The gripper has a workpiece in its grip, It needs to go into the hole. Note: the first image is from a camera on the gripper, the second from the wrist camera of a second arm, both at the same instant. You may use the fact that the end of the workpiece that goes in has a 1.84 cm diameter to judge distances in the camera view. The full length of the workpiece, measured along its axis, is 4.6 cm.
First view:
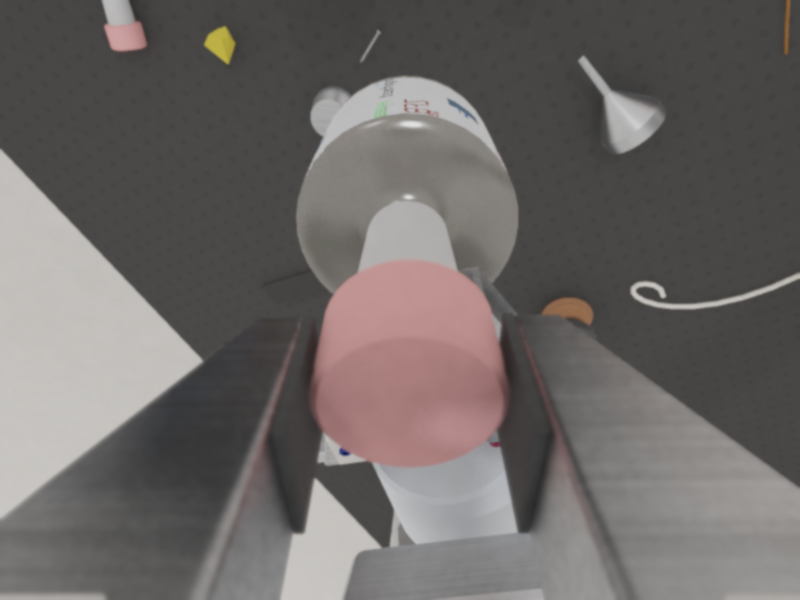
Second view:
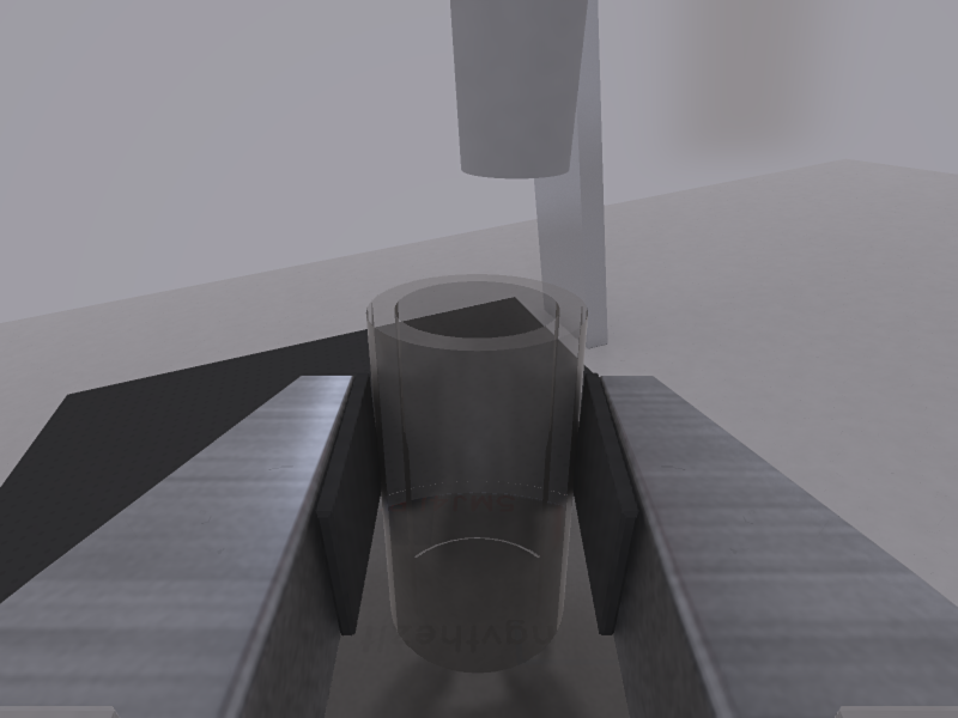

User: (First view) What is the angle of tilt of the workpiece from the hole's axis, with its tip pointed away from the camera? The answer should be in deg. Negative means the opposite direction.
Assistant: -2
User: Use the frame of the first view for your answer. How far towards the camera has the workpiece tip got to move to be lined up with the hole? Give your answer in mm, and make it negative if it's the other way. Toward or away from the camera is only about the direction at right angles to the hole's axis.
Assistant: -29
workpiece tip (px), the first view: (407, 238)
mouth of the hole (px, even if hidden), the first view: (408, 320)
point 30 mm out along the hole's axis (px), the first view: (409, 407)
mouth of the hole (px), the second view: (477, 306)
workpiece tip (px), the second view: (514, 169)
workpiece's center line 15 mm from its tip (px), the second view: (517, 56)
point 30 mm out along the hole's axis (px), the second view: (477, 7)
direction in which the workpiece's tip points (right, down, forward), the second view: [0.01, 0.89, 0.45]
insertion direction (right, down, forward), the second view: [0.00, 0.90, 0.43]
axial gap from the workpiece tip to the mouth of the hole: 12 mm
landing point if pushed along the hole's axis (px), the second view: (512, 245)
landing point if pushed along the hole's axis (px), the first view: (407, 214)
